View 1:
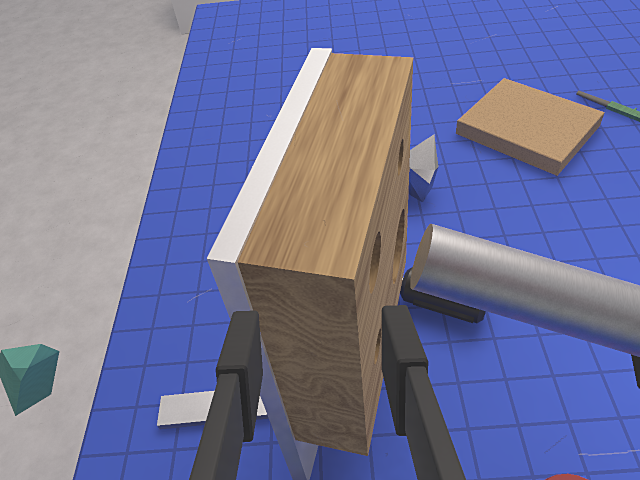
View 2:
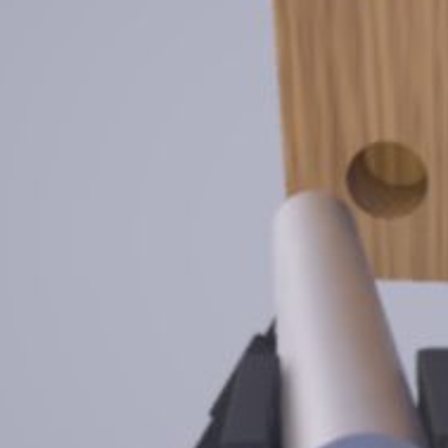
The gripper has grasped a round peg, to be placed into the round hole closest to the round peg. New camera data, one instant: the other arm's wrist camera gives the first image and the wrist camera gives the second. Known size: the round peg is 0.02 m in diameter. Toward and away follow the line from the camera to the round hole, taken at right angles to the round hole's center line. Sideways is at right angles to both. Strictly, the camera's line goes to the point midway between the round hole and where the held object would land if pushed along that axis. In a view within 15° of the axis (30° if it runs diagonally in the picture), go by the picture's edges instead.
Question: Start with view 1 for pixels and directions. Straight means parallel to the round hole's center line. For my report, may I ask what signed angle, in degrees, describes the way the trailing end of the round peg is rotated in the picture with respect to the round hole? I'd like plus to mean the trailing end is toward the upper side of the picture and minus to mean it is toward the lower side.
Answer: -9°

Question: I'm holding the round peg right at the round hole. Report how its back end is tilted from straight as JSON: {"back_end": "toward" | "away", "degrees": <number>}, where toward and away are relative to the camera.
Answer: {"back_end": "away", "degrees": 13}

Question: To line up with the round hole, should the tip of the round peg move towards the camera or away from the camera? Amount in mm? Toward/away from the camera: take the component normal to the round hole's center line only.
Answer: away, 17.1 mm

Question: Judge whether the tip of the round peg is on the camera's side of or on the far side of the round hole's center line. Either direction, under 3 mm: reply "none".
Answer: camera's side

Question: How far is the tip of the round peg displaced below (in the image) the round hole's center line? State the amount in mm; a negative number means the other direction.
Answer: -3.8

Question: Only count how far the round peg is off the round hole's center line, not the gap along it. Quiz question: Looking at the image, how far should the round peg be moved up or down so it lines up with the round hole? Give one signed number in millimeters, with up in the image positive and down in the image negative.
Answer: -3.8 mm
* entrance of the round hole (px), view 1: [375, 262]
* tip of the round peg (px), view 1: [421, 256]
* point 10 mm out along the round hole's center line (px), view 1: [405, 266]
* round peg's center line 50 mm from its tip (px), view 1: [585, 305]
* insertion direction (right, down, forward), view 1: [-0.97, -0.13, 0.23]
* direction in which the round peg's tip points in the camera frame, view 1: [-0.96, -0.28, 0.01]
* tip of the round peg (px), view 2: [314, 230]
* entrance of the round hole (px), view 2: [387, 181]
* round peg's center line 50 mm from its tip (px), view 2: [331, 322]
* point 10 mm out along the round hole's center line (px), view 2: [381, 193]
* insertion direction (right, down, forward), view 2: [0.16, -0.37, 0.92]
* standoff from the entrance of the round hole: 15.4 mm
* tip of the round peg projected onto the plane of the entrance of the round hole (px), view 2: [326, 208]
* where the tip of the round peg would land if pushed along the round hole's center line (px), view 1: [369, 249]
